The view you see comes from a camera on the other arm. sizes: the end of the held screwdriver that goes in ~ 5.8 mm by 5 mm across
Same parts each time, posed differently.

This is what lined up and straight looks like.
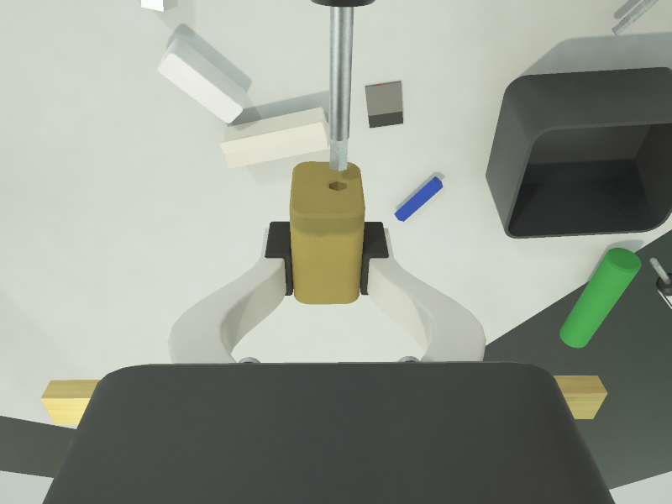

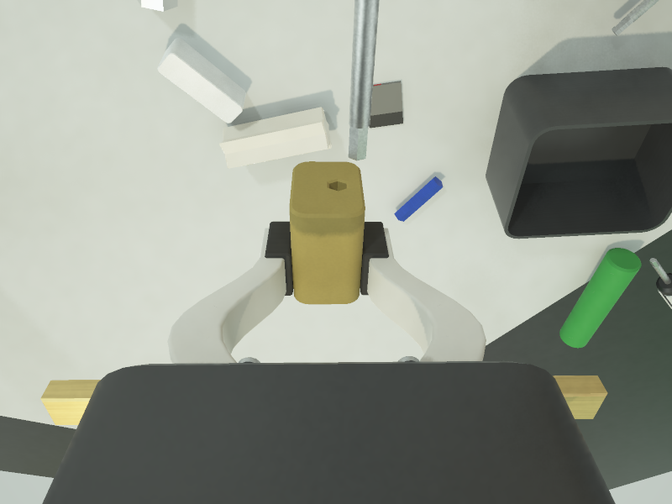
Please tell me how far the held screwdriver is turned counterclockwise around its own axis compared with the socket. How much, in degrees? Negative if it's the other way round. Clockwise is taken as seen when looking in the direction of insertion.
-6.7
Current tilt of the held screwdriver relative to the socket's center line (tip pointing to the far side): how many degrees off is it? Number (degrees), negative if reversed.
1.2
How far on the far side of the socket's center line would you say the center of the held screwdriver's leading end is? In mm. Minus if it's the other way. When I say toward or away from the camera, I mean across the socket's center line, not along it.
-1.8
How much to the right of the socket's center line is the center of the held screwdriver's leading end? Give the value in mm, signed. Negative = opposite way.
5.4
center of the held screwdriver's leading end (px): (357,156)
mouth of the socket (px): (337,184)

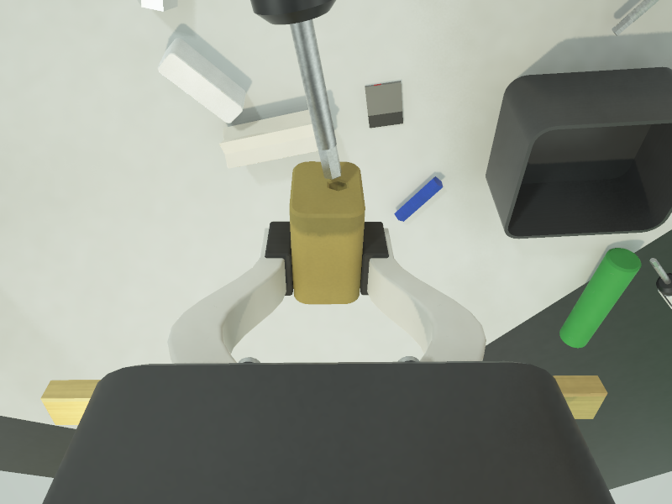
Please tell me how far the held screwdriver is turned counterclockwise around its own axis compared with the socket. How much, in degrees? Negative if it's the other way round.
-4.9
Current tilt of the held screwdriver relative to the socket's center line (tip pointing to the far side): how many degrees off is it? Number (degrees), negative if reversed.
0.7
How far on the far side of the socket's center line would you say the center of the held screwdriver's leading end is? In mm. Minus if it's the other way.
-0.3
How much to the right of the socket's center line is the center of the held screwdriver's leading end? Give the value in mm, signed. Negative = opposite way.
-1.5
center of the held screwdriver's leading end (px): (333,175)
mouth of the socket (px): (337,184)

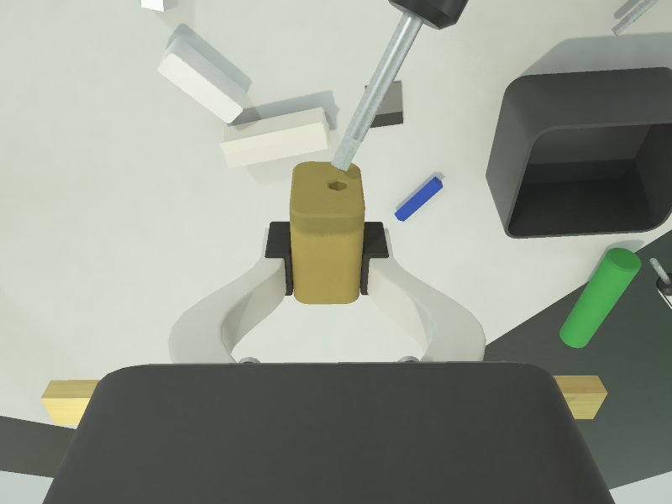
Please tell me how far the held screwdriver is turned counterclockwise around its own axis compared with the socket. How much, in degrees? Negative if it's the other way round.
-3.6
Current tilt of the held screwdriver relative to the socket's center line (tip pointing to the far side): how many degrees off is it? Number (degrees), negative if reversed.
-14.3
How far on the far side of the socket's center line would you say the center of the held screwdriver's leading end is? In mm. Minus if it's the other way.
0.1
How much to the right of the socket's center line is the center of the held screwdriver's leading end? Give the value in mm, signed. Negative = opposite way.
0.0
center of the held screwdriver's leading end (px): (338,167)
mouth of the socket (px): (337,184)

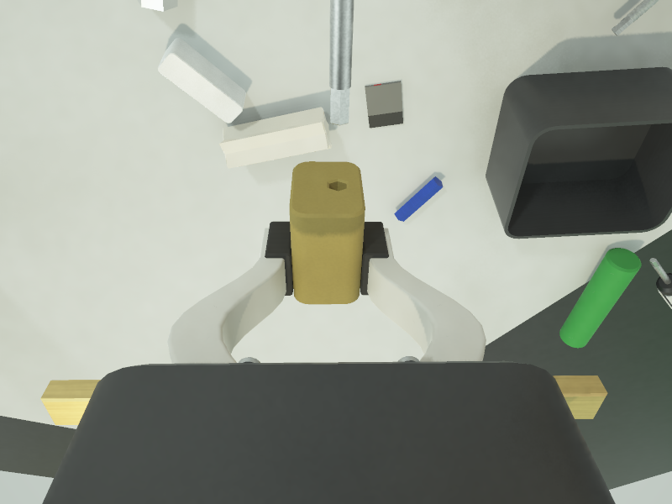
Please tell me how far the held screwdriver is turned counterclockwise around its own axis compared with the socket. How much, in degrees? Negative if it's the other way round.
0.0
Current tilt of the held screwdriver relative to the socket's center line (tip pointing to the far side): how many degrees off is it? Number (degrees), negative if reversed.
0.0
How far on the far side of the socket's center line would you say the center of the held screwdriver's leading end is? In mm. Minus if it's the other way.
0.1
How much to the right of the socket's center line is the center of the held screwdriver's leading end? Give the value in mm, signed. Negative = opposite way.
0.0
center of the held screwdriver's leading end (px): (339,121)
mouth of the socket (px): (337,184)

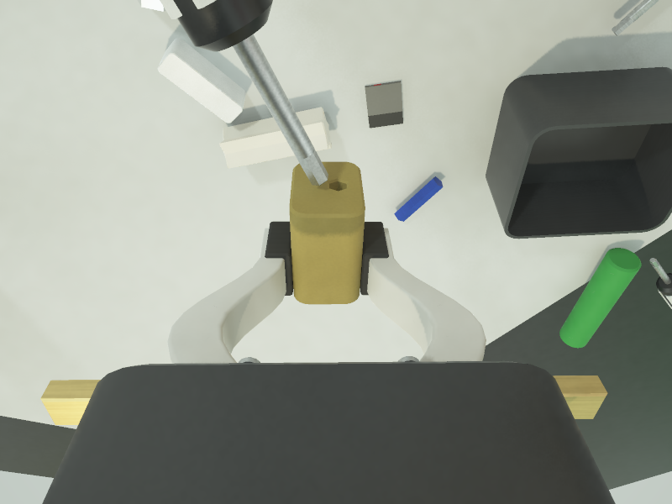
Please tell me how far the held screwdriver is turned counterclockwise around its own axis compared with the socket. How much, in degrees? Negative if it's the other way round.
-5.4
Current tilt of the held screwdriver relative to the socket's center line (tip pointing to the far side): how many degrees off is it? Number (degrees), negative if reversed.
2.7
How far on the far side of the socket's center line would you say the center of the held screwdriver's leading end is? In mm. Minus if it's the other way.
-3.4
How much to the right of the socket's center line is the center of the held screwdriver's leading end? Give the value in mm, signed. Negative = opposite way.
-5.1
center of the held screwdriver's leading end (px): (320,180)
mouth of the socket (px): (337,184)

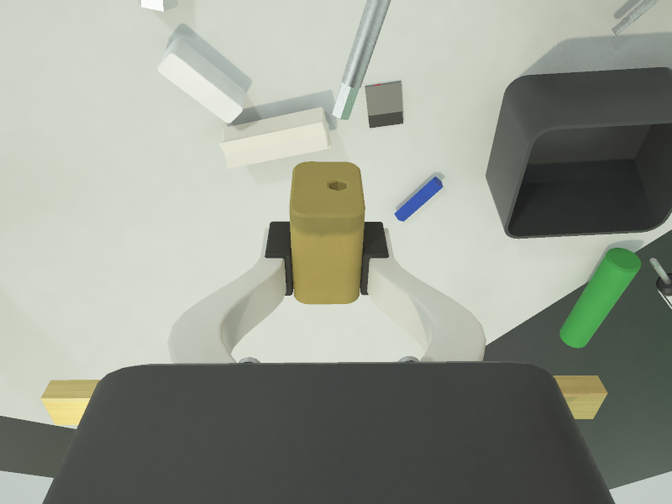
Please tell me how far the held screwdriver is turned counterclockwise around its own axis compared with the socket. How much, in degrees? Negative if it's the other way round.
-4.7
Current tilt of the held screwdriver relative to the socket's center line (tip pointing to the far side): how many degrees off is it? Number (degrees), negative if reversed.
0.3
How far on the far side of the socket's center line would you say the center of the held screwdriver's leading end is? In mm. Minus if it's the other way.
6.9
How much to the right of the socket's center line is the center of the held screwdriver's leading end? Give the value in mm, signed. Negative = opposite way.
0.2
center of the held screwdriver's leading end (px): (340,116)
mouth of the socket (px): (337,184)

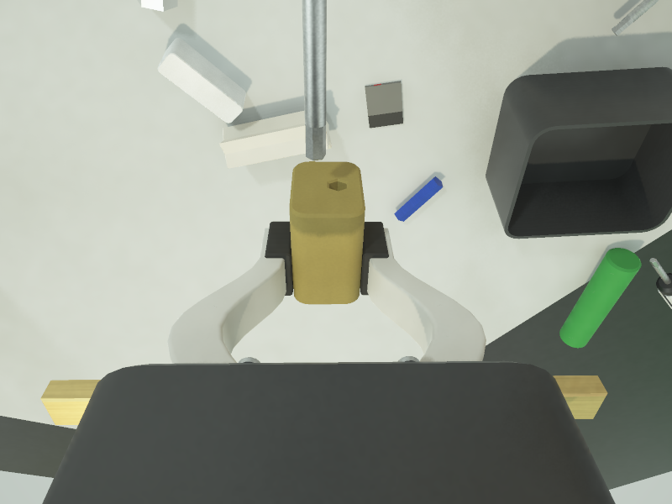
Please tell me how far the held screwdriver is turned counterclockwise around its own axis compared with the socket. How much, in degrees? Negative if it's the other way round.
-15.6
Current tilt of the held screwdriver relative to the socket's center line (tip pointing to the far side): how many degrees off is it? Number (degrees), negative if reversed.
0.0
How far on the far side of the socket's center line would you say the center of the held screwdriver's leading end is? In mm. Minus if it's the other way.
-3.6
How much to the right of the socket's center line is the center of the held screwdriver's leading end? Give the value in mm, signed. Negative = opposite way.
-6.5
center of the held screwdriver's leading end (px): (315,156)
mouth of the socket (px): (337,184)
